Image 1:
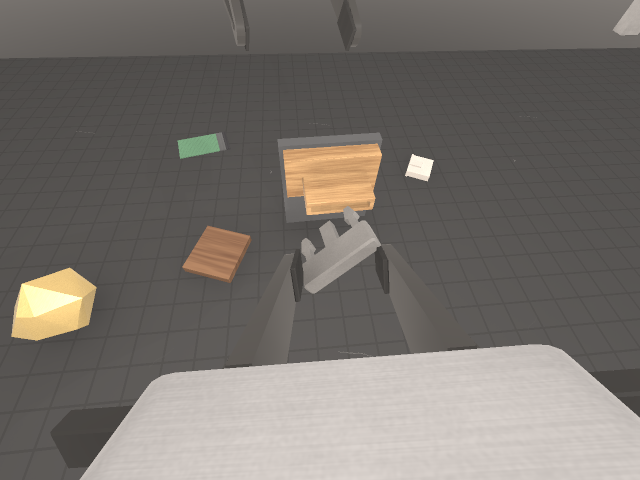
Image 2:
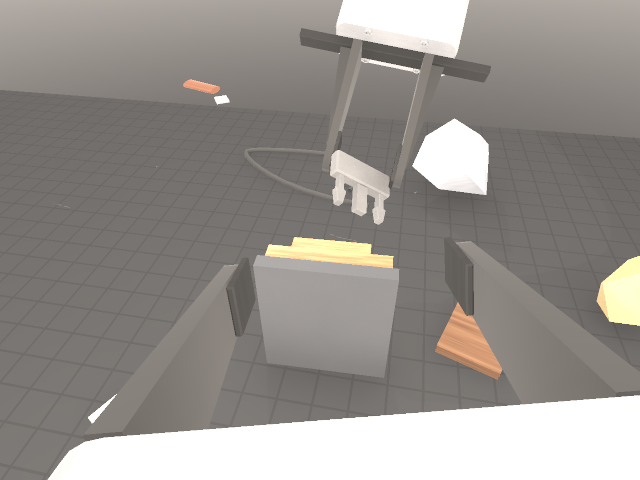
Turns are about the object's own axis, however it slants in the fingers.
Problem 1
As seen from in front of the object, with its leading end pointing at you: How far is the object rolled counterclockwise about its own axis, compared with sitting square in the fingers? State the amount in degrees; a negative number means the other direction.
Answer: -31
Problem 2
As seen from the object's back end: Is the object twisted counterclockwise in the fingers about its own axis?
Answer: Yes
